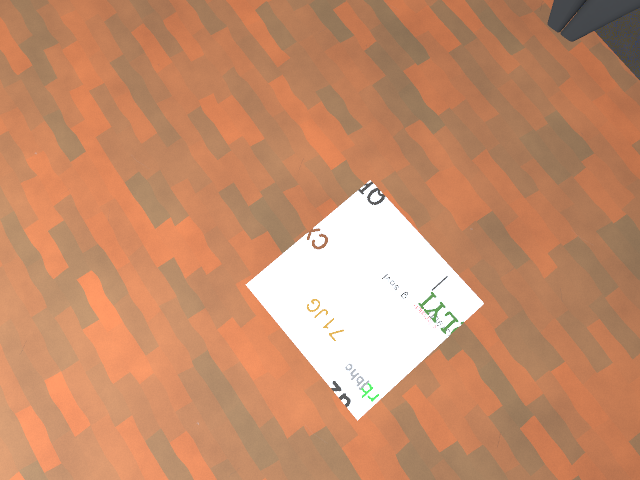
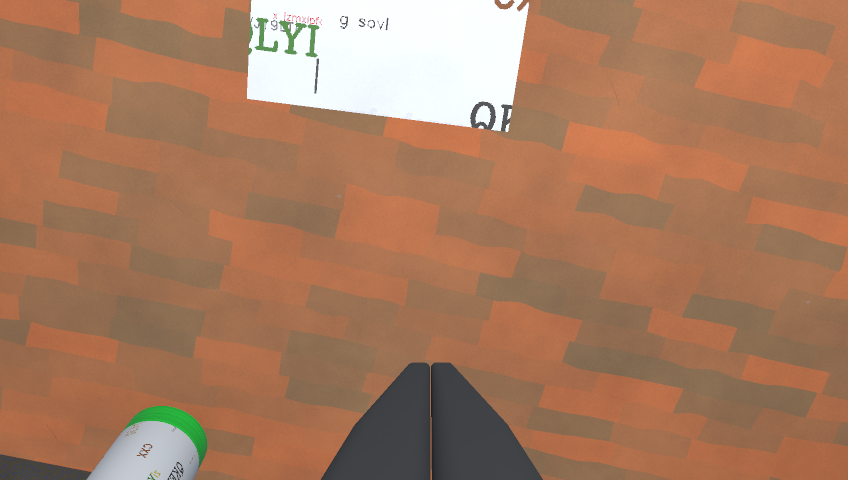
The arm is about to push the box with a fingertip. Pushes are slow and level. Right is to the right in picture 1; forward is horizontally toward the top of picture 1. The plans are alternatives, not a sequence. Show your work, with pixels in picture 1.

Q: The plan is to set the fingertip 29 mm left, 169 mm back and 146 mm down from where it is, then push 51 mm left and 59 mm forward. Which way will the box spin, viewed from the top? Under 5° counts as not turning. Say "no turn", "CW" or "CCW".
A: Center of mass: (360, 295)
Path: (400, 456) to (314, 352)
Looking along the push, its line passes 46 mm left of the center of mass.
Pushing on the left turns it clockwise.
Answer: CW

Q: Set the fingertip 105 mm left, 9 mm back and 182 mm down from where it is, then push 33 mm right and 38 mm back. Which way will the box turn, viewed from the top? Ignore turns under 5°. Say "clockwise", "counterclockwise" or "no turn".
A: Center of mass: (360, 295)
Path: (282, 207) to (326, 258)
Looking along the push, its line passes 1 mm left of the center of mass.
That leaves almost no lever to turn it.
Answer: no turn

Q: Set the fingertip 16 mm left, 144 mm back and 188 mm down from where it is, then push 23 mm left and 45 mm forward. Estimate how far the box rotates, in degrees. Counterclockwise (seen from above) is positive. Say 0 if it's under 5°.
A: Center of mass: (360, 295)
Path: (407, 396) to (372, 330)
Looking along the push, its line passes 2 mm left of the center of mass.
That leaves almost no lever to turn it.
Answer: 0
